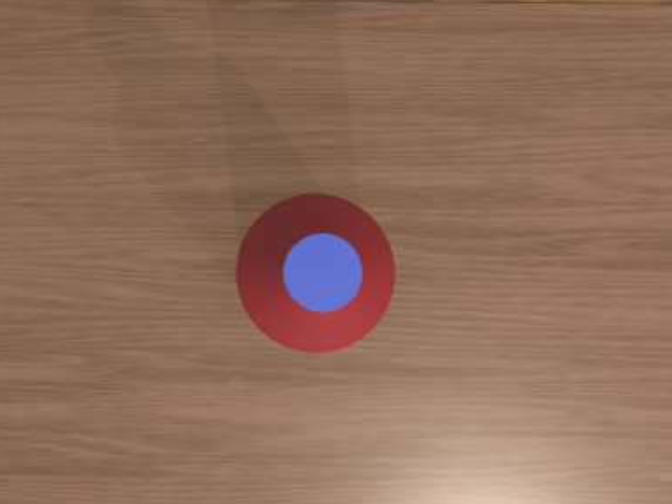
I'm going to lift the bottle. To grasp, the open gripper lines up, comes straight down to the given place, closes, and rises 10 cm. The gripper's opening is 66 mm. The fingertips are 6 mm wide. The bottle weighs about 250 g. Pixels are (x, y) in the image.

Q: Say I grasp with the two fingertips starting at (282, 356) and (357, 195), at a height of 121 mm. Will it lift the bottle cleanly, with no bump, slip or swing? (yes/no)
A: yes
